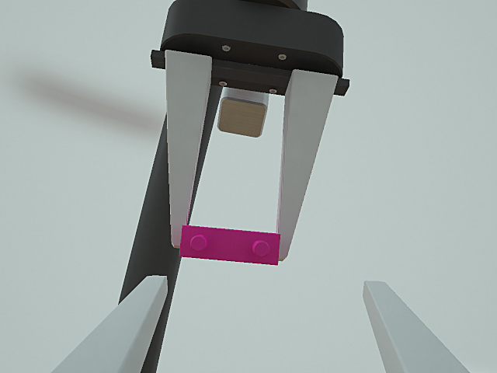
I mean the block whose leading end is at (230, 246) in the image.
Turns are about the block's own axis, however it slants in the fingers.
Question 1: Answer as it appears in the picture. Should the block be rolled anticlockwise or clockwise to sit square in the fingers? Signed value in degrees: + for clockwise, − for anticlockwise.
2.2

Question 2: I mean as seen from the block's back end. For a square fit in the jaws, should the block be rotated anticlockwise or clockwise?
Anticlockwise

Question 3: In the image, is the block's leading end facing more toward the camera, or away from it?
Toward
